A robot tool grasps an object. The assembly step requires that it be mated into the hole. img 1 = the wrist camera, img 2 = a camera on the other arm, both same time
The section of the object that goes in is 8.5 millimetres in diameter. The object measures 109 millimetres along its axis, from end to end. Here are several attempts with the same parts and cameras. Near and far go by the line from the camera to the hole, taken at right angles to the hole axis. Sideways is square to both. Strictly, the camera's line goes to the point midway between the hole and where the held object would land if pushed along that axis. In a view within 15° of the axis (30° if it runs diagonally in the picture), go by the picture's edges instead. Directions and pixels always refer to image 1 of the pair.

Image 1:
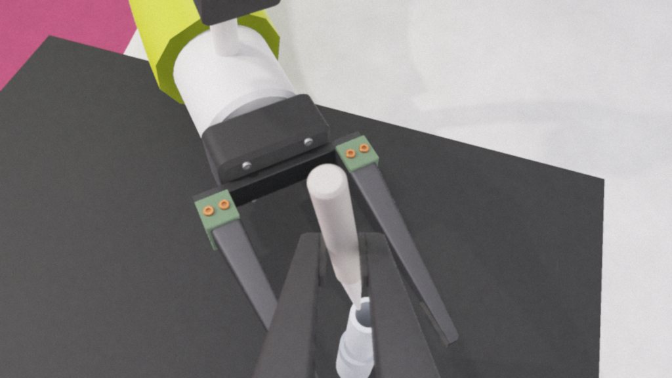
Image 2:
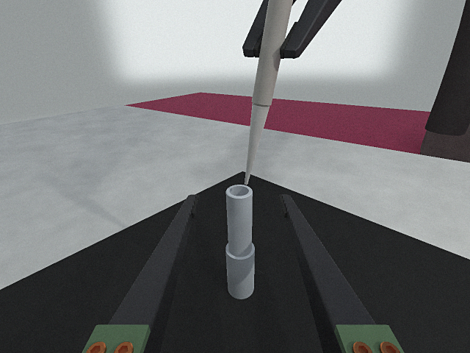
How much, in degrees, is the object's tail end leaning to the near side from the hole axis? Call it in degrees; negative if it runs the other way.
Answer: 6

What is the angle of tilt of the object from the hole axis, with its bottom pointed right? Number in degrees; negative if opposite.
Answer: 7
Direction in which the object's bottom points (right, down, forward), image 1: [0.11, 0.48, 0.87]
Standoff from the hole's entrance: 6.0 mm

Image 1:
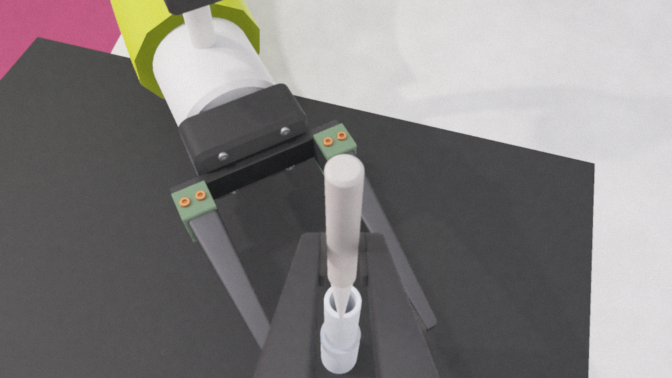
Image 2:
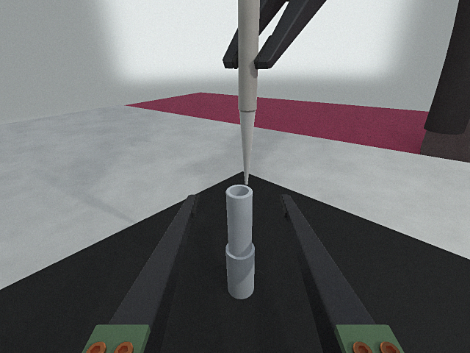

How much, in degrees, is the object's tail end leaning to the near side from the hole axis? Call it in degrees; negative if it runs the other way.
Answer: 0

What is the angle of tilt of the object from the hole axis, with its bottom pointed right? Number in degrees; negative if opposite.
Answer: 1

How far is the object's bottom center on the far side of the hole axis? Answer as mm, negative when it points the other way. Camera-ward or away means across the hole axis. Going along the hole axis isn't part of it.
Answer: -8.1
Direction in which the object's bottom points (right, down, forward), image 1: [0.00, 0.54, 0.84]
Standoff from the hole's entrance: 0.8 mm

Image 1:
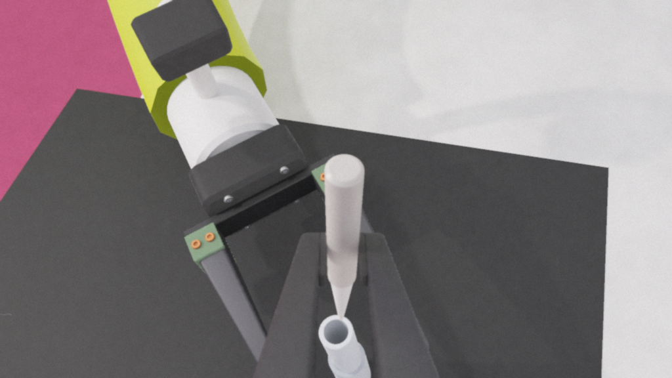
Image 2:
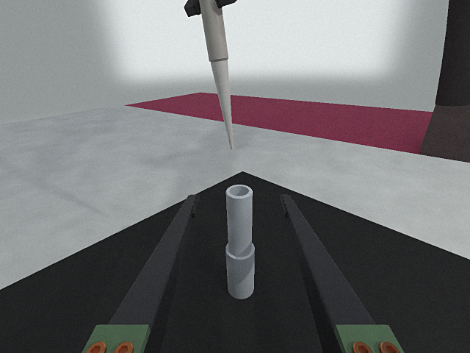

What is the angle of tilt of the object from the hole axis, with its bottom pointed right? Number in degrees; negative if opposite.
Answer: -7

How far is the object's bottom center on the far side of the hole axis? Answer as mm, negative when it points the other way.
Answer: -4.0
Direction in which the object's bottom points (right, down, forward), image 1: [0.00, 0.54, 0.84]
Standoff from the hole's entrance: 24.7 mm

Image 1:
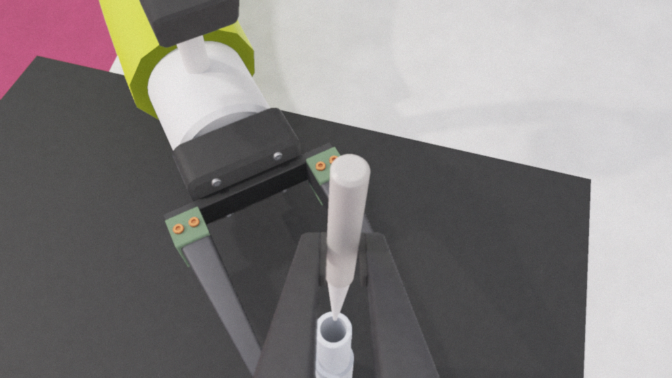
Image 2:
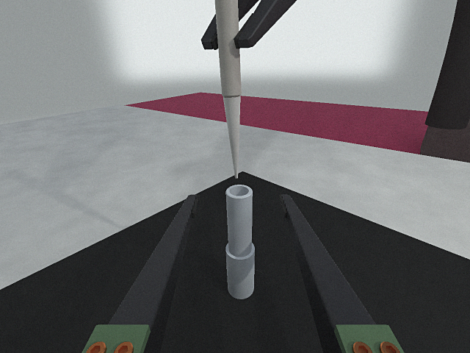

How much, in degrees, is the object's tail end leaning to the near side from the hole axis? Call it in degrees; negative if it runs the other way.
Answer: 0

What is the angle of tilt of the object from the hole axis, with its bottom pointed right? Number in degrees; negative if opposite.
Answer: -2

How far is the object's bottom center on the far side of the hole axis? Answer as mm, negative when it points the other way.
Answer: 1.5
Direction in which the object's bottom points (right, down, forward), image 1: [-0.04, 0.54, 0.84]
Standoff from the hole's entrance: 9.2 mm
